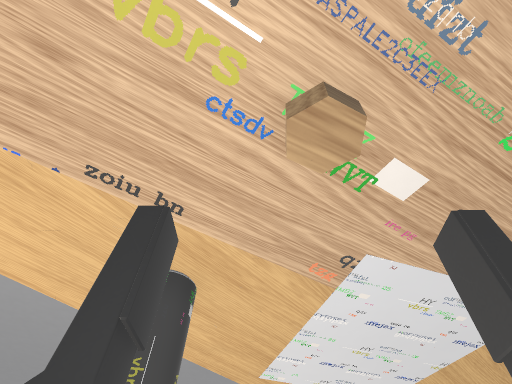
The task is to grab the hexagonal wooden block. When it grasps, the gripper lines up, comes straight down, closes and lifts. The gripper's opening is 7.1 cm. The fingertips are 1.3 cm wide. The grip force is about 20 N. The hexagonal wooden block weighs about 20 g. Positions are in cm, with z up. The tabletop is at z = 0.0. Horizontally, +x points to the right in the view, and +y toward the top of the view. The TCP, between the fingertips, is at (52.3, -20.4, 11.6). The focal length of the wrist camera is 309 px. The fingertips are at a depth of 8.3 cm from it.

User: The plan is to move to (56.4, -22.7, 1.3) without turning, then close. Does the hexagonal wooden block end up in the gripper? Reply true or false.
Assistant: false

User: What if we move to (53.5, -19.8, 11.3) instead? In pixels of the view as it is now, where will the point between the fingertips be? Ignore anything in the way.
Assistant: (351, 201)

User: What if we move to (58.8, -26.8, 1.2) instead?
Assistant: (381, 183)
